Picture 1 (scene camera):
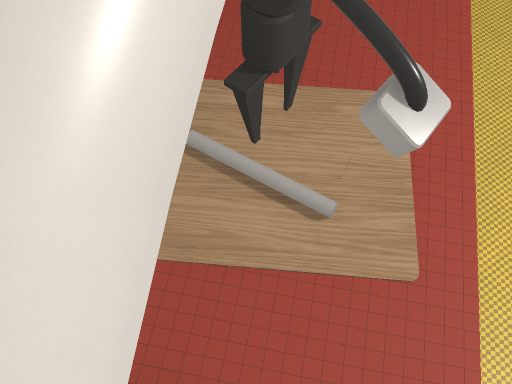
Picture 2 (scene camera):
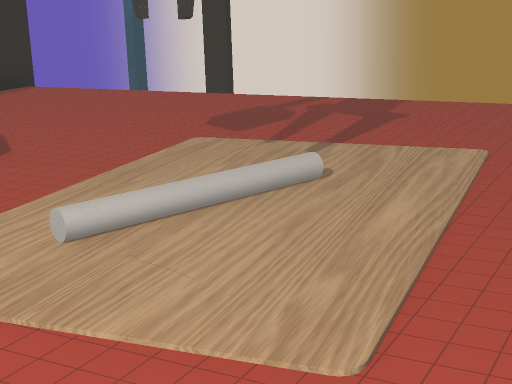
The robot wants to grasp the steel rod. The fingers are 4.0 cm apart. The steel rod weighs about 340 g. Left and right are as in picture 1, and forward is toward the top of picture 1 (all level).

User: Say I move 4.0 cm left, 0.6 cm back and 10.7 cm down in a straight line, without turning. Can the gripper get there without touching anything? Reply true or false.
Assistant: false
